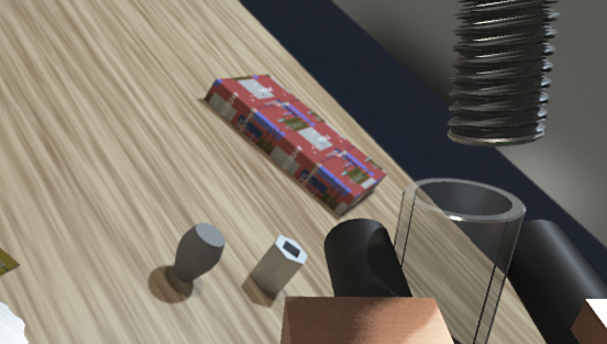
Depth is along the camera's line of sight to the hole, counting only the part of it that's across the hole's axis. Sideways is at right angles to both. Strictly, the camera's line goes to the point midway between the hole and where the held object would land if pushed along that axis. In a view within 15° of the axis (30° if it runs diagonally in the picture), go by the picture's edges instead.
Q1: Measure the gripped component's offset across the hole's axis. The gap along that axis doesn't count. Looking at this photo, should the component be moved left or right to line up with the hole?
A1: It should be moved left.
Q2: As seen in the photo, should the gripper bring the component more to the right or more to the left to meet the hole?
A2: It should bring it more to the left.
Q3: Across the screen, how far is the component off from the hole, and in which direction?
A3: 2.8 mm to the right
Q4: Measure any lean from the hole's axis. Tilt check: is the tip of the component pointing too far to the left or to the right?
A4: right
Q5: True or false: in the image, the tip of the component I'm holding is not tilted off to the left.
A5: True
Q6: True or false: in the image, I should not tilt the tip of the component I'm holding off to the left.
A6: False
